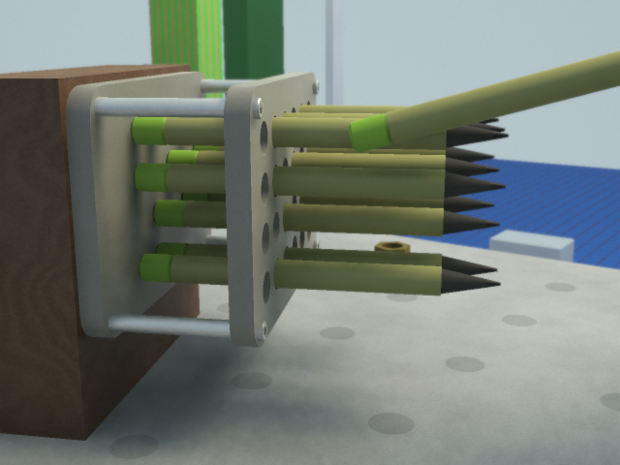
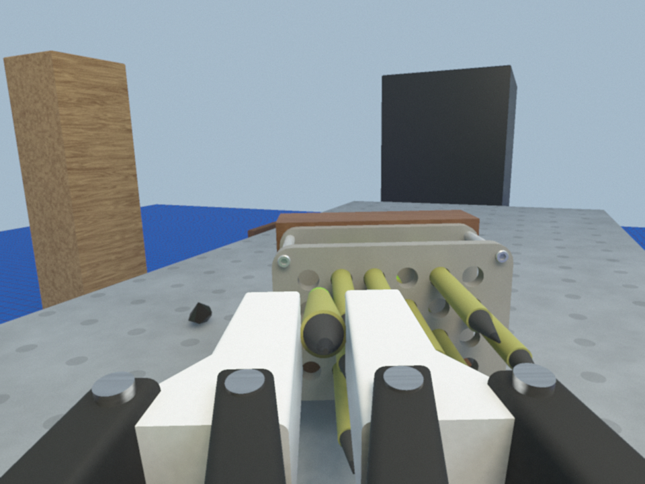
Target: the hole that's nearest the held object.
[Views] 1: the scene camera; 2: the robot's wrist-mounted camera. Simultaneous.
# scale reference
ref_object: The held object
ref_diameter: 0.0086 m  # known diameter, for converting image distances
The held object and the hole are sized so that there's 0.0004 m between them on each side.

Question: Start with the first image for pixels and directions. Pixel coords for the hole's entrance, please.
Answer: (264, 138)

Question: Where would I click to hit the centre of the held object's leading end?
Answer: (351, 138)

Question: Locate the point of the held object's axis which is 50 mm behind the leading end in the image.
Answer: (539, 89)

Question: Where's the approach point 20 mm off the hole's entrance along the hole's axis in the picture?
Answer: (337, 139)

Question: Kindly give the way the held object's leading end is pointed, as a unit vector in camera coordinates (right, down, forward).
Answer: [-0.95, 0.23, 0.22]

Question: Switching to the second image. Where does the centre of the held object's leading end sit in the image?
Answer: (319, 298)

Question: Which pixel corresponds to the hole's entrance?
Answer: (308, 280)

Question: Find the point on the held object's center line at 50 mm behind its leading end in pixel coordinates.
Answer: (320, 311)

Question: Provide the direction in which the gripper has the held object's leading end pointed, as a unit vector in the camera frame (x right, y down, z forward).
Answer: [-0.02, 0.05, 1.00]

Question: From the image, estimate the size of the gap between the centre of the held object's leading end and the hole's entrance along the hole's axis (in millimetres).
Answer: 23.3 mm

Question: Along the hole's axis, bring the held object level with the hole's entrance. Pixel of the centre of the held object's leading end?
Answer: (318, 280)

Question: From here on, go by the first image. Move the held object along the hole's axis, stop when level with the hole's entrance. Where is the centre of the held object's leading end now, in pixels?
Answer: (267, 136)

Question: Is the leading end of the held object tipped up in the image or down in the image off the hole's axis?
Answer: Down

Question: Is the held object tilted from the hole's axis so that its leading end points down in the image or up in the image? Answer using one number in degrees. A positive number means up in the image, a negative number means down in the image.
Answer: -15

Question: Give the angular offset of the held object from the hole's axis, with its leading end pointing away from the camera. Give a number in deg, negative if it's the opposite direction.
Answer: 1

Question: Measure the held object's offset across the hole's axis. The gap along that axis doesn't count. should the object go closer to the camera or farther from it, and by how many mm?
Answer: closer to the camera, 4.4 mm

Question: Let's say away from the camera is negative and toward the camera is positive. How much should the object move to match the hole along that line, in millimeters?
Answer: +4.4 mm

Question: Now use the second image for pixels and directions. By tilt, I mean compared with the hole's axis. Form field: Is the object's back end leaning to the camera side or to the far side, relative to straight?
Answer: The back end leans 15° to the camera side.

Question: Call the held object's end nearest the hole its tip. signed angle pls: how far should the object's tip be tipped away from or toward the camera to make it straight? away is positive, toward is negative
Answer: -15°
